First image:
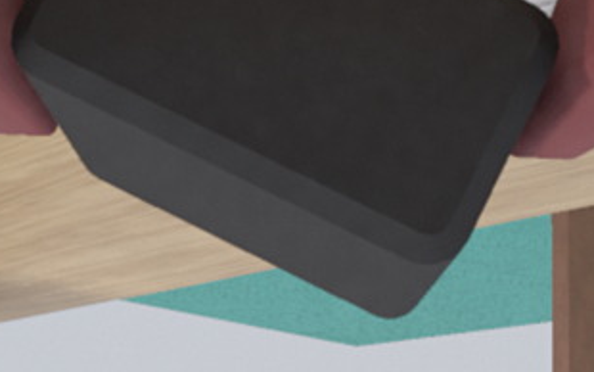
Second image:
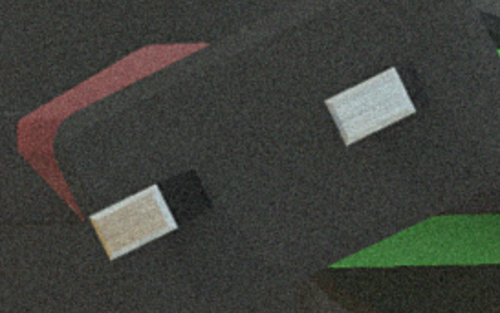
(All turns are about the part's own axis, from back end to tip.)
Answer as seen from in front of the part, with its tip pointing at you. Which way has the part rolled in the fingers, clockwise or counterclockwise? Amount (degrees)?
24° counterclockwise
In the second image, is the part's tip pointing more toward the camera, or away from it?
Toward
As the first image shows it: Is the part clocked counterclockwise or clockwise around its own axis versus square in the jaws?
Clockwise
